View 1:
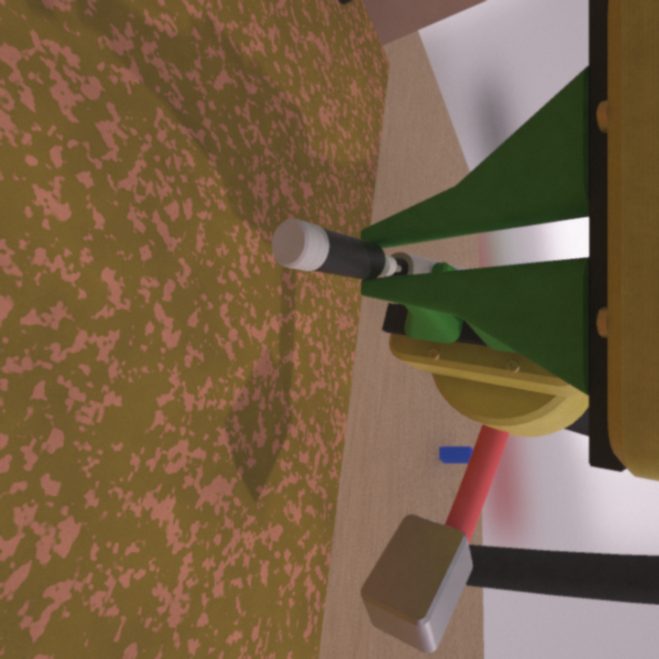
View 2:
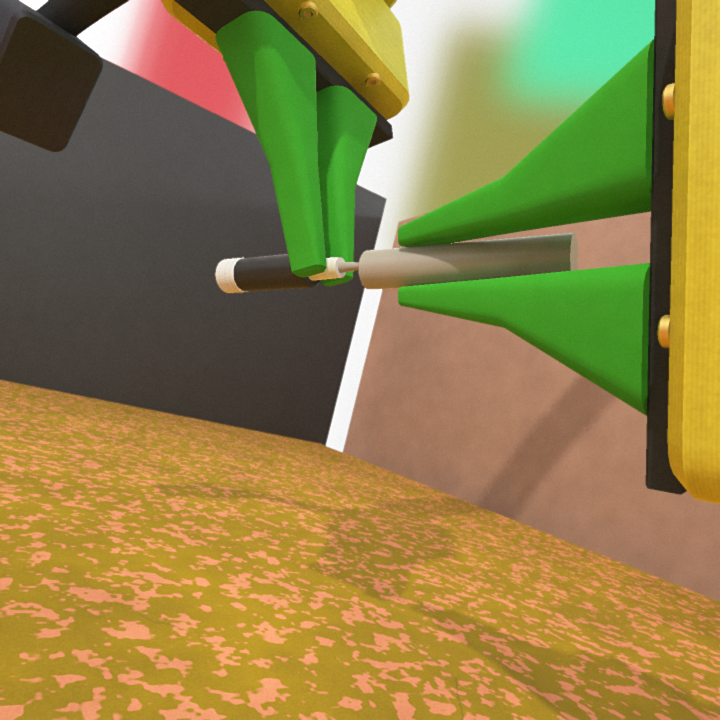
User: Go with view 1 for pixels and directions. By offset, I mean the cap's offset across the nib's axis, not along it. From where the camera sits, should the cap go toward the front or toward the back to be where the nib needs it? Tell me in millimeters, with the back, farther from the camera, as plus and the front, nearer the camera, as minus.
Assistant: -1.3 mm
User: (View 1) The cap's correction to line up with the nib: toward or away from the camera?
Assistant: Toward
